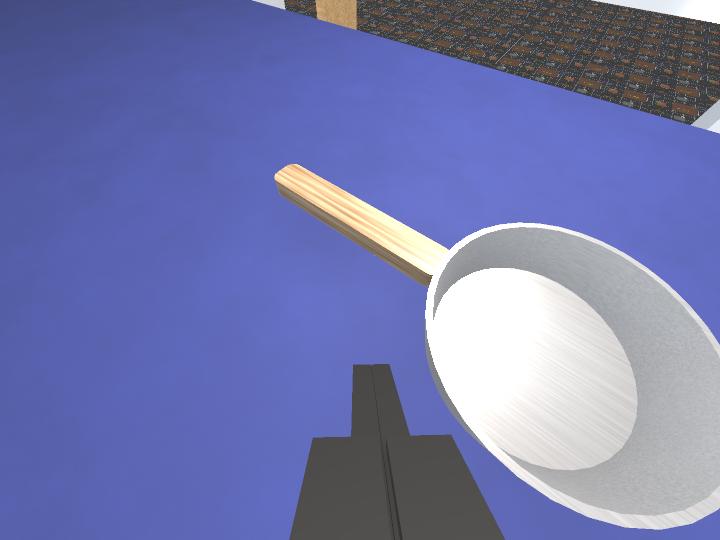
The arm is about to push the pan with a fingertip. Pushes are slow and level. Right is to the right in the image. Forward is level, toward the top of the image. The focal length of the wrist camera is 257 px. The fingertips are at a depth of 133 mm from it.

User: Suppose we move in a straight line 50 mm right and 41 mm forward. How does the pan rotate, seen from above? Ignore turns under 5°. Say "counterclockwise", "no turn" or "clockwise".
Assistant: clockwise
